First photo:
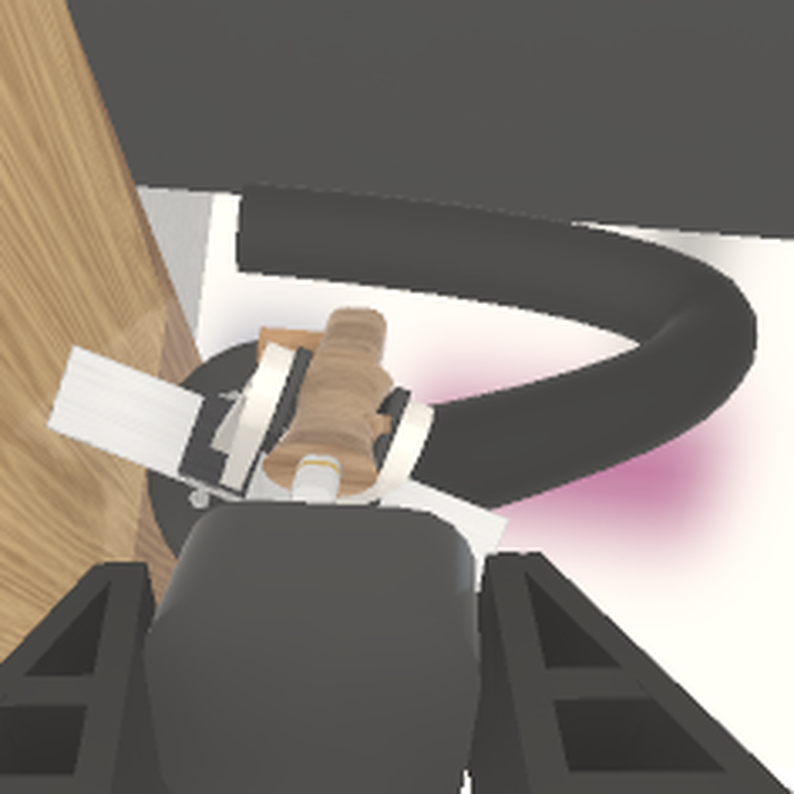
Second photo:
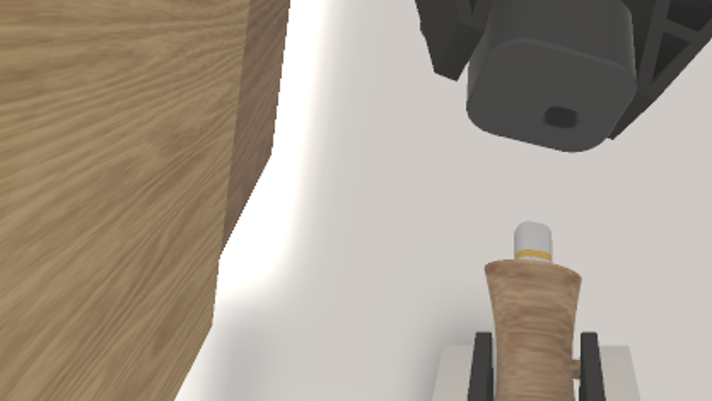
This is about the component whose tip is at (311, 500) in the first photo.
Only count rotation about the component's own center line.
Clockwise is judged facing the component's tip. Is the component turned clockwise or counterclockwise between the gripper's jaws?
Counterclockwise
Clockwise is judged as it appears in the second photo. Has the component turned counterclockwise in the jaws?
No
